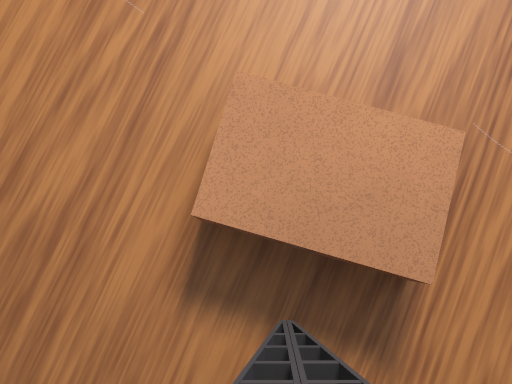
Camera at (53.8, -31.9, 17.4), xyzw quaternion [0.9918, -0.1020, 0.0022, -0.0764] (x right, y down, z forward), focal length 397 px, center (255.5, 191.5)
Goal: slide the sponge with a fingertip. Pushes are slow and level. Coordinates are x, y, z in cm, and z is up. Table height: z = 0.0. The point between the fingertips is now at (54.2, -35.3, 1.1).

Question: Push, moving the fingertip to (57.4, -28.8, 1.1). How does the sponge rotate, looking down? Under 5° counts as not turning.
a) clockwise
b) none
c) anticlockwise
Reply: b

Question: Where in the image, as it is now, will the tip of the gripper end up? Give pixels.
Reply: (328, 161)

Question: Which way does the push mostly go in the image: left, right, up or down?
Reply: up
